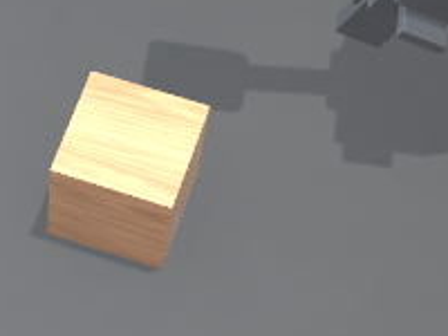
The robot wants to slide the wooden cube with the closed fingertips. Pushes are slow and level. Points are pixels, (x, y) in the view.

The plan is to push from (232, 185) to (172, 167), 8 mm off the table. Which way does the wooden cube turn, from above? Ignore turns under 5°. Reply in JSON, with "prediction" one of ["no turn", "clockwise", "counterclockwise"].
{"prediction": "counterclockwise"}
